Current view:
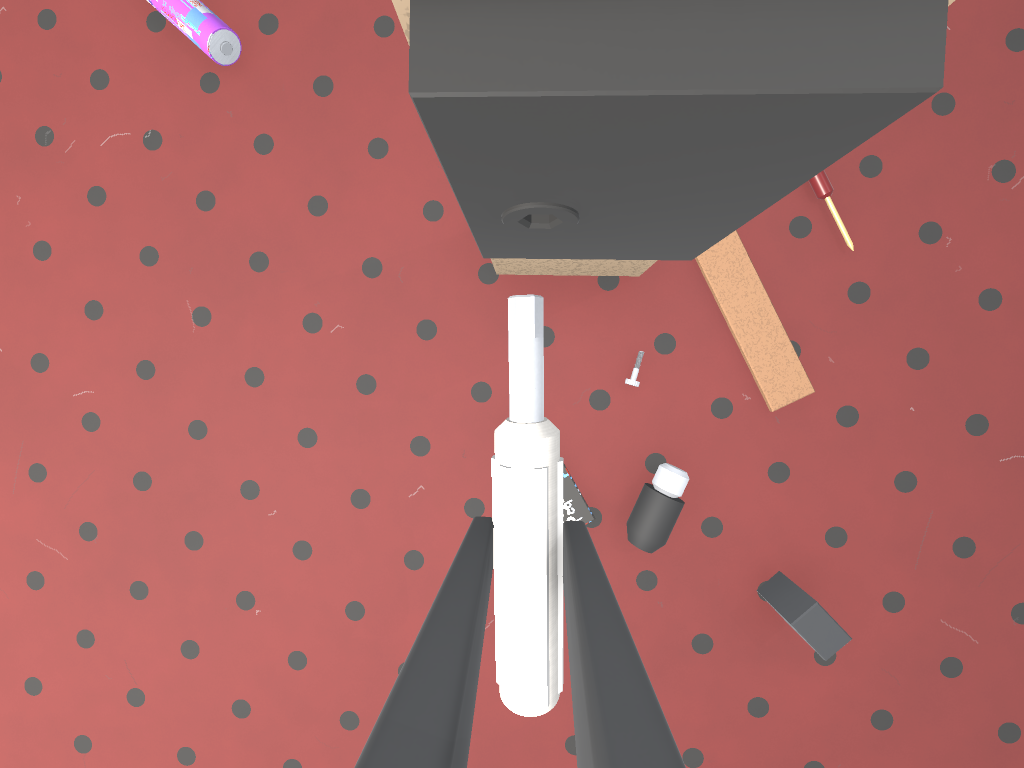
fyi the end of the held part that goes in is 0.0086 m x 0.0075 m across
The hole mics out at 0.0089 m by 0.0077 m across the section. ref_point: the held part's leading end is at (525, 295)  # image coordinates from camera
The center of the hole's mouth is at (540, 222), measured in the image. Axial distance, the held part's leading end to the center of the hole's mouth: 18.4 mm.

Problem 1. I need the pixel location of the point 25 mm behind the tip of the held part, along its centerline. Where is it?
(526, 398)
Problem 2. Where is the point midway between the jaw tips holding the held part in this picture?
(528, 538)
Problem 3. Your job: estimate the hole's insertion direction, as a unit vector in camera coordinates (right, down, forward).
[0.03, -1.00, -0.04]
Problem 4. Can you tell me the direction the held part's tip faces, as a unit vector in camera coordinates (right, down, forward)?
[-0.02, -0.99, -0.13]
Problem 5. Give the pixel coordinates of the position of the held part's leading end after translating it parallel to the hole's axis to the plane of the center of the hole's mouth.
(527, 218)
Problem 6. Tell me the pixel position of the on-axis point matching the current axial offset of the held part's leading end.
(538, 297)
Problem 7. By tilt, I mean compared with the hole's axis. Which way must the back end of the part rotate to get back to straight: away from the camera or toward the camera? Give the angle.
Toward the camera, 5°
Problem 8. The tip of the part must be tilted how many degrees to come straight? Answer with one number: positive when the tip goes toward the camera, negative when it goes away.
-5°
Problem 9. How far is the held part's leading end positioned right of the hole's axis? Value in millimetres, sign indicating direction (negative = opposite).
-3.1
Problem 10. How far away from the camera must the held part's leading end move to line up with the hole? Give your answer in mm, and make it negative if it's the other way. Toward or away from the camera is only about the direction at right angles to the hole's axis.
2.3
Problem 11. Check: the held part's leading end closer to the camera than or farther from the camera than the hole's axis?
closer
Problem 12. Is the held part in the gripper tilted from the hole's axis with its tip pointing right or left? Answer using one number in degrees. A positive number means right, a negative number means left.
-2
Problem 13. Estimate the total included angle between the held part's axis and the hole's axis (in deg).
6
